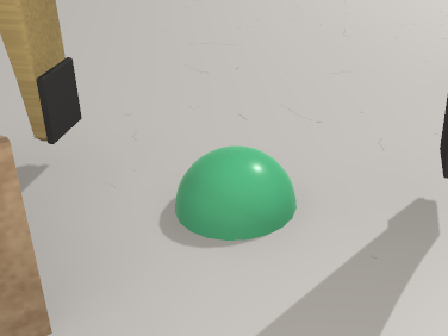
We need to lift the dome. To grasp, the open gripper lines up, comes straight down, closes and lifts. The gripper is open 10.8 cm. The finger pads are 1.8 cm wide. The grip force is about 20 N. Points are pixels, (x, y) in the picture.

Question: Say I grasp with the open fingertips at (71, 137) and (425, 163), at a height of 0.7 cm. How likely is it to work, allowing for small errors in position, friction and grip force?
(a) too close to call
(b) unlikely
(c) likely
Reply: b
